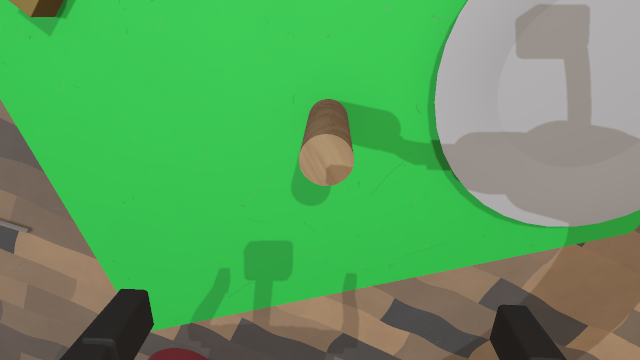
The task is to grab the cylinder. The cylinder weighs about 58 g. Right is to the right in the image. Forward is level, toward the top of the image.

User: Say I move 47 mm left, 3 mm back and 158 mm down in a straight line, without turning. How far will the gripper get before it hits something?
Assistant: About 143 mm
